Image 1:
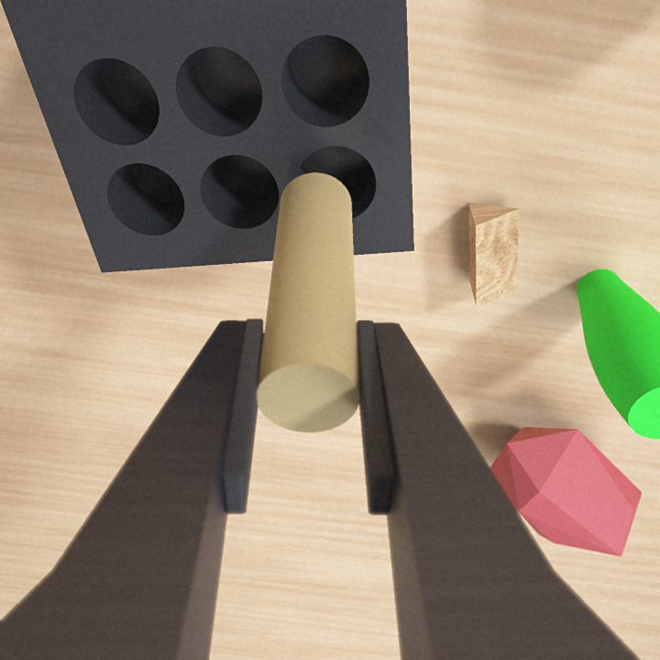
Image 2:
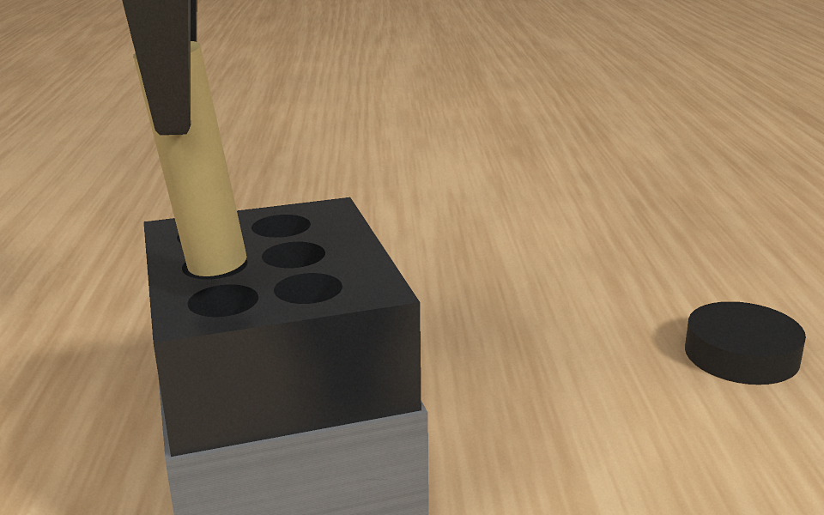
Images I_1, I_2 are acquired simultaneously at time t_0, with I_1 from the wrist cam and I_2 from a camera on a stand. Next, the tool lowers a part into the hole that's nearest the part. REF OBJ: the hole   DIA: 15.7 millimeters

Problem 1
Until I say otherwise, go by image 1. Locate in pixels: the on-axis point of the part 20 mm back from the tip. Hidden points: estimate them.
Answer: (313, 269)
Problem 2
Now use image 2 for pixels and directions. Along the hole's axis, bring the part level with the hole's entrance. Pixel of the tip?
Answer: (220, 293)
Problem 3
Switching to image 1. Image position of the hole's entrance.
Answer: (336, 185)
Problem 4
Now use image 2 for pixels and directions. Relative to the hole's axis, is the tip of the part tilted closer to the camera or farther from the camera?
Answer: farther
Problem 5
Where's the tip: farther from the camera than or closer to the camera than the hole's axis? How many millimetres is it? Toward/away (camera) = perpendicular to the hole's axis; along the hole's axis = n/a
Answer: 3.4 mm farther
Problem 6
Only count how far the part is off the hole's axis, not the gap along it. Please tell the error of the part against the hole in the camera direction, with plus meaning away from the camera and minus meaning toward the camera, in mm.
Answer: +3.4 mm
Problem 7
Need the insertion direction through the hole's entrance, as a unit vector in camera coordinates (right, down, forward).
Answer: [0.01, 0.91, 0.42]
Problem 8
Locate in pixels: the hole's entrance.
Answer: (223, 300)
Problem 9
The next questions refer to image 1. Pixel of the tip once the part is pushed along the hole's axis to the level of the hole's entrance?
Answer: (318, 187)
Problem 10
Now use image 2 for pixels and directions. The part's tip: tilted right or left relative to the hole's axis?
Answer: right
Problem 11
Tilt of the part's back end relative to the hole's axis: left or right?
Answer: left
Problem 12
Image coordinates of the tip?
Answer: (217, 261)
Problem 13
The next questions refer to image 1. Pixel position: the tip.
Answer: (315, 205)
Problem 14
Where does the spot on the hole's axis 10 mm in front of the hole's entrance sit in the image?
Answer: (333, 207)
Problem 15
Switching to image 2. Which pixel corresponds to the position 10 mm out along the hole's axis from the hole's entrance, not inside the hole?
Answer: (218, 259)
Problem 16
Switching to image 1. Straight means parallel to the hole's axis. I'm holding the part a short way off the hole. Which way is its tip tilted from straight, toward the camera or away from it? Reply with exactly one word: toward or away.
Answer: toward
